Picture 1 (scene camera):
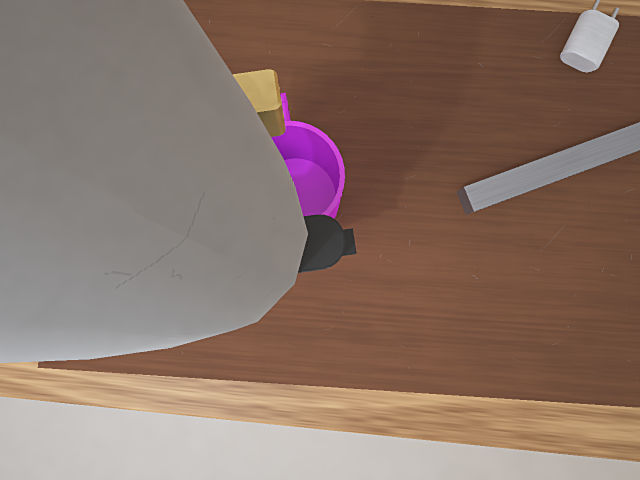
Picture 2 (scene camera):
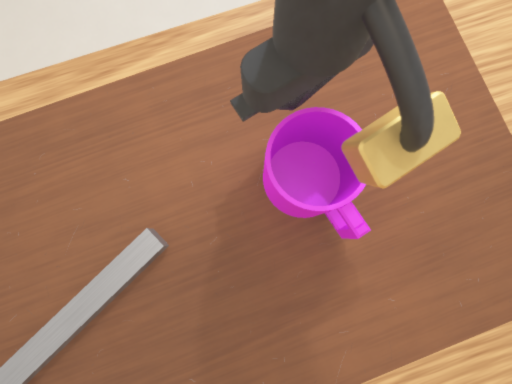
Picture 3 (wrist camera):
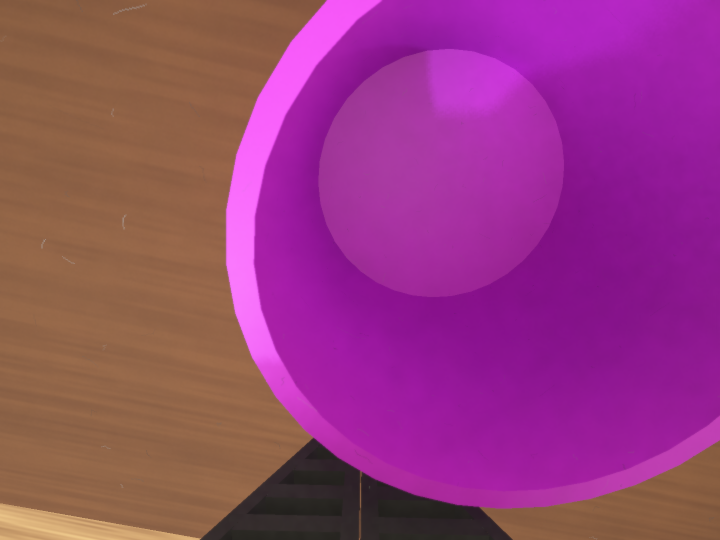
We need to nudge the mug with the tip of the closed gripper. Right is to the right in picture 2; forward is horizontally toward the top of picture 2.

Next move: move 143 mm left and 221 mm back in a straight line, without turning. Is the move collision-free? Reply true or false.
false
